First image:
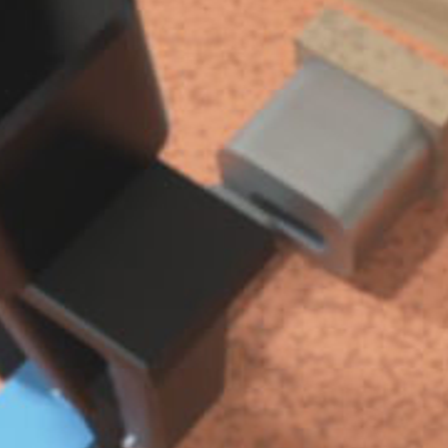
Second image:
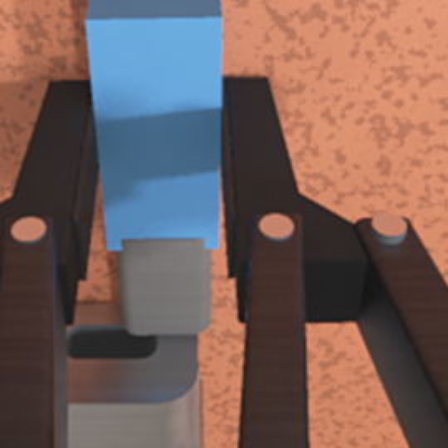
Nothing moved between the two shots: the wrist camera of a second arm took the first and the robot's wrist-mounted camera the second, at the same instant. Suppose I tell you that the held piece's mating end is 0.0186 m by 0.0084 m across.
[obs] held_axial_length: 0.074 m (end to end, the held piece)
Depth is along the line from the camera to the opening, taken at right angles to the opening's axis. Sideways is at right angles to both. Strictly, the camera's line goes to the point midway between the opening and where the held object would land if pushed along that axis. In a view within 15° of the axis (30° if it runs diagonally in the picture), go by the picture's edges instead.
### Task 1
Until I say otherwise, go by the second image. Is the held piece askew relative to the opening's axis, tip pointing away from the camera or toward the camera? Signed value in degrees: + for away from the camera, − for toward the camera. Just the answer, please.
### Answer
0

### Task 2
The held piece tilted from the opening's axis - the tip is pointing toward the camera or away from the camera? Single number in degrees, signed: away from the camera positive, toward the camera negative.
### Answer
0

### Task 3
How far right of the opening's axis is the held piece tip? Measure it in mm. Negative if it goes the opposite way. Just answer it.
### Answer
12

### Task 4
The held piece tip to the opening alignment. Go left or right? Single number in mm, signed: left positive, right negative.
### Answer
12

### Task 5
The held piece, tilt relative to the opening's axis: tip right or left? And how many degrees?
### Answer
0°

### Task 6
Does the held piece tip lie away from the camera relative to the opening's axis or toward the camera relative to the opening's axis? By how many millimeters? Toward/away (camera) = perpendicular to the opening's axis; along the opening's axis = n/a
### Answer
Away, 4 mm

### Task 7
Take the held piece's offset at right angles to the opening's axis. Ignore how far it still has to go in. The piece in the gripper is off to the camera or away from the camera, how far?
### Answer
Away from the camera, 4 mm.
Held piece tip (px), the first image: (245, 210)
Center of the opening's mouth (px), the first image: (288, 223)
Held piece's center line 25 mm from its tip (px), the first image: (167, 294)
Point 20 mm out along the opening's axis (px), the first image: (225, 292)
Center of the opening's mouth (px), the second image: (110, 341)
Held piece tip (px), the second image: (166, 319)
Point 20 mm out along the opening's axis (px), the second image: (104, 273)
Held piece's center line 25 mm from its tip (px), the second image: (163, 233)
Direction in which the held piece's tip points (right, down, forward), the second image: [0.02, 0.80, 0.60]
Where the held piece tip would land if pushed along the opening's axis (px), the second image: (166, 320)
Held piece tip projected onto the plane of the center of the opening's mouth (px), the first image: (247, 208)
